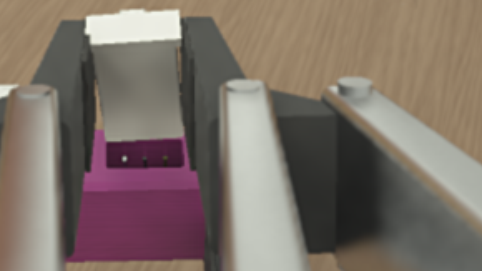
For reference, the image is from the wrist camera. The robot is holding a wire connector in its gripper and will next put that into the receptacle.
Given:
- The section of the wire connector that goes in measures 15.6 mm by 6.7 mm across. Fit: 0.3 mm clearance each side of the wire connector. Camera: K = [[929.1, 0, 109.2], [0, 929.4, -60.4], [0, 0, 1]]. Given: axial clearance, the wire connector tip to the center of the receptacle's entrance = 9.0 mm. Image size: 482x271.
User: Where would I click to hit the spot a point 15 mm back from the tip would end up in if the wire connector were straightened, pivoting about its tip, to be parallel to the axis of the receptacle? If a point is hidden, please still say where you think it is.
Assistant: (143, 76)
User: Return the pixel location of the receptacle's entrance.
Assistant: (144, 153)
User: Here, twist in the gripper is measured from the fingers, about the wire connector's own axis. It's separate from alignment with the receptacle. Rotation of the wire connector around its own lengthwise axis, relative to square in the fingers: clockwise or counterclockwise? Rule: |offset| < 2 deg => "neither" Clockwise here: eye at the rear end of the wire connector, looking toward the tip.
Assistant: neither
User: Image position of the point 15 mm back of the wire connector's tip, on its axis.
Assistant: (138, 77)
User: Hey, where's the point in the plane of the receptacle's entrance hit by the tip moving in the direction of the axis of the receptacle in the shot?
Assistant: (144, 154)
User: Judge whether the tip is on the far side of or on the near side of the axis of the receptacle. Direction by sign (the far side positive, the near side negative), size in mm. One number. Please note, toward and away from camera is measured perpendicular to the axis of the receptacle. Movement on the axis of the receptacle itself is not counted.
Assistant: 0
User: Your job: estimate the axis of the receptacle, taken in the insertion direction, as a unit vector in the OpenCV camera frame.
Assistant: [0.04, 0.77, 0.64]
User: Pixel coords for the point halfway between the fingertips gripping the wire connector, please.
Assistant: (137, 67)
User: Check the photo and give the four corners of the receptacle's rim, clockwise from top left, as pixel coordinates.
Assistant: (105, 140), (182, 138), (185, 167), (105, 169)
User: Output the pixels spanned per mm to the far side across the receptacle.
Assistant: 3.9
